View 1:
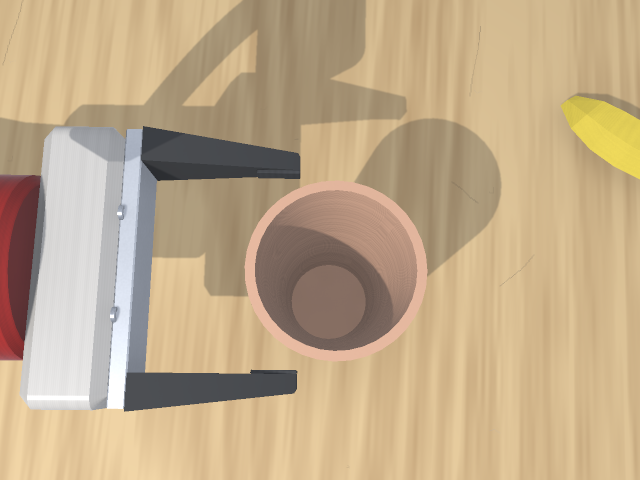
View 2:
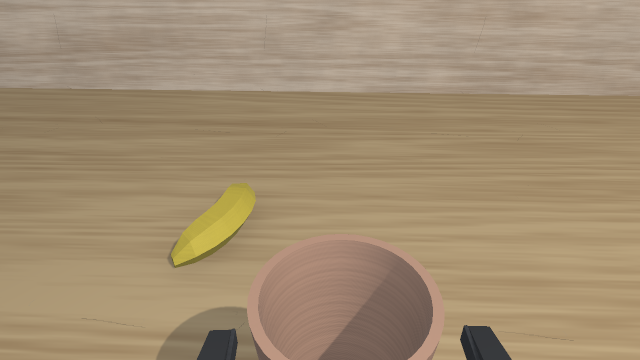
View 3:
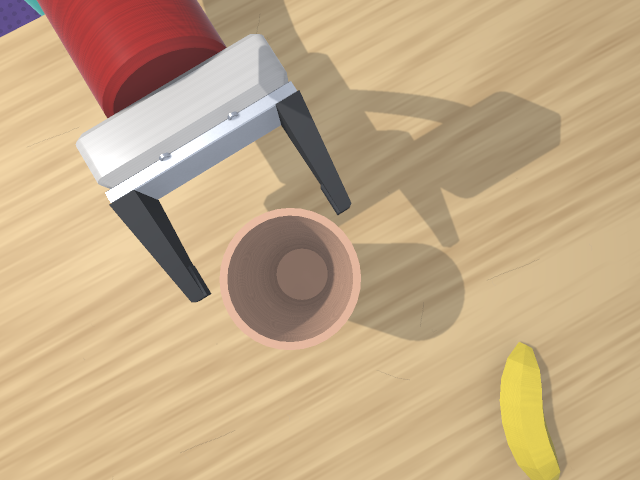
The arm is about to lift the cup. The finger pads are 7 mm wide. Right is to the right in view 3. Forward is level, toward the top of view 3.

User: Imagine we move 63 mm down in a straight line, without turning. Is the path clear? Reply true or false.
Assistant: true
